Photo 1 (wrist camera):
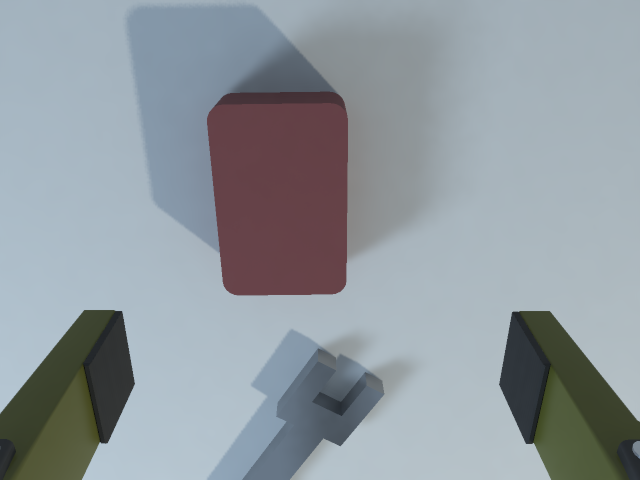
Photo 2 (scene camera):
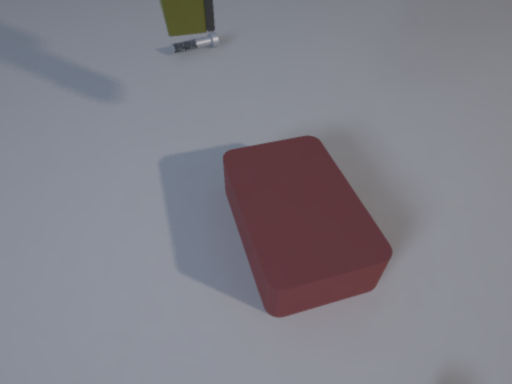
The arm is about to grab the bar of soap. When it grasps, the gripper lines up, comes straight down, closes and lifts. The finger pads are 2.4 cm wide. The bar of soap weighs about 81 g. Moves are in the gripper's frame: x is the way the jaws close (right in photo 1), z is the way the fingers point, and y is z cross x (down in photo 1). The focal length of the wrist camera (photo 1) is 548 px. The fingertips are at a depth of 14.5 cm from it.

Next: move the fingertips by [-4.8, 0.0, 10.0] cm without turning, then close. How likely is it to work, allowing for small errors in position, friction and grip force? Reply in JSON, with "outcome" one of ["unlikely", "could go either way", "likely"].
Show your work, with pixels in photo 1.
Open fingertips: [89, 207] and [320, 207]
Their height above the table: 0.8 cm
Way in: a finger hits the bar of soap at [324, 247].
Answer: {"outcome": "unlikely"}

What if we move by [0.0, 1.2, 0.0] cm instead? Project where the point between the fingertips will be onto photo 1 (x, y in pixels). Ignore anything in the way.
[317, 385]
